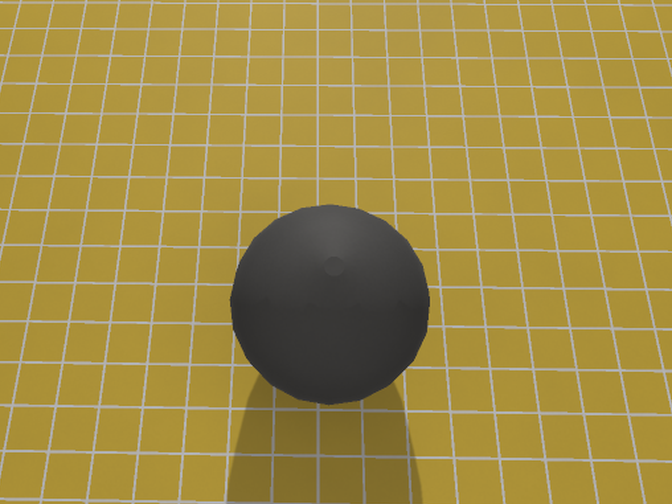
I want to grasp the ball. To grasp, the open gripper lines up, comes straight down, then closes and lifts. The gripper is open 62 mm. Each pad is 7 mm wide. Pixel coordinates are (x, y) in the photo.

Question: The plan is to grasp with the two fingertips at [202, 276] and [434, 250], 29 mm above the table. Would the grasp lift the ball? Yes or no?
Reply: Yes
